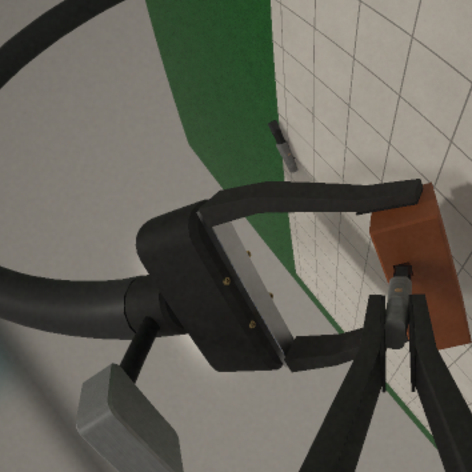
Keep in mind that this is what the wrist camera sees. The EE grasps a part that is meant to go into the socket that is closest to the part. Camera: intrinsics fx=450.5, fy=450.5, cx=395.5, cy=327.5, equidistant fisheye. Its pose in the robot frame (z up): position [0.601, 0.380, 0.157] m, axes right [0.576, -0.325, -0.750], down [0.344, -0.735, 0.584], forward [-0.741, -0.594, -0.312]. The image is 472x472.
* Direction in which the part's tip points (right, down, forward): [0.06, -0.48, 0.88]
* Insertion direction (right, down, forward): [0.00, -0.63, 0.78]
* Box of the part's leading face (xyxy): [395, 264, 411, 280]
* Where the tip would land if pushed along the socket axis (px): (403, 270)
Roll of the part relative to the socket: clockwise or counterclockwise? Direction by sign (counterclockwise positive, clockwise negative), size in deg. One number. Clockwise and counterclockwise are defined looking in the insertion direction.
-16
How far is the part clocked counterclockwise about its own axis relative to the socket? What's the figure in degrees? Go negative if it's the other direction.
-16
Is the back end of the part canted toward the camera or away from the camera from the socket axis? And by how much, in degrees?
Toward, 11°
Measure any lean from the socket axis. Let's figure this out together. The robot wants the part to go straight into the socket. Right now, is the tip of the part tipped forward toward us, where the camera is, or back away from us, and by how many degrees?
Back away from us, 11 degrees.
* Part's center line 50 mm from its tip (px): (396, 324)
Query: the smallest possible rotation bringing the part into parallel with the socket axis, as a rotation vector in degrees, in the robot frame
[7, 0, -9]
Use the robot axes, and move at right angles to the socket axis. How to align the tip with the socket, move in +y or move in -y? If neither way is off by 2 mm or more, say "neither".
neither
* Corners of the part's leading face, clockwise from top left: (395, 264), (411, 264), (411, 280), (395, 279)
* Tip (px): (403, 272)
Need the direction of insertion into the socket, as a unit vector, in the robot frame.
[-0.79, 0.00, -0.61]
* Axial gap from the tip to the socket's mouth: 0.1 cm
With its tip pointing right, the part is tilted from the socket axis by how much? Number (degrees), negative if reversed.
3
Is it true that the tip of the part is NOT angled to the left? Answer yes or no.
yes
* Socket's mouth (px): (403, 270)
